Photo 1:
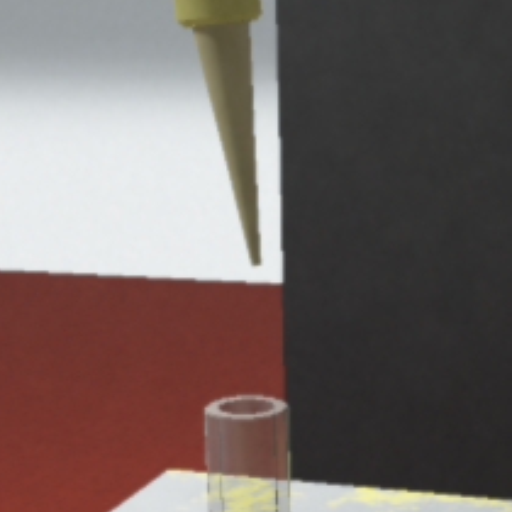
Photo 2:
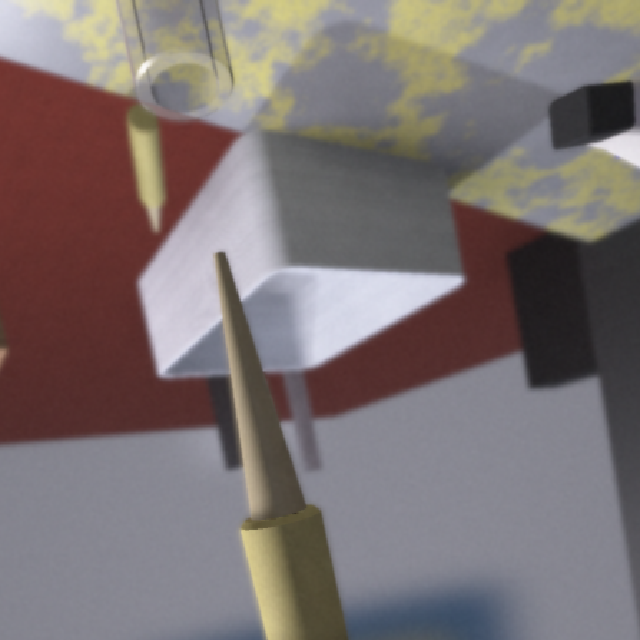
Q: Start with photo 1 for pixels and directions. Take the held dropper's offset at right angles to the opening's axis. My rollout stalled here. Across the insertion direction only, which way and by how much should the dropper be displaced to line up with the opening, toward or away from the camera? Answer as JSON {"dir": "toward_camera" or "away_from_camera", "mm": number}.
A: {"dir": "toward_camera", "mm": 1}

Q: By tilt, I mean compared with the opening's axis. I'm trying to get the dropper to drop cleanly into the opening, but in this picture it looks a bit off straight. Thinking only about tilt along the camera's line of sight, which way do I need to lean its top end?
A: Away from the camera

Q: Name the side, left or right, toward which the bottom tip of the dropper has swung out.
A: right

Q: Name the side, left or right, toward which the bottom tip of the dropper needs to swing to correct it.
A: left

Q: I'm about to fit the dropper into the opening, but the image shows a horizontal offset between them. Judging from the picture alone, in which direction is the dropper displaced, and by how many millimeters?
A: Right, 2 mm.

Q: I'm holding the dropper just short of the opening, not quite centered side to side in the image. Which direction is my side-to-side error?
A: Rightward.
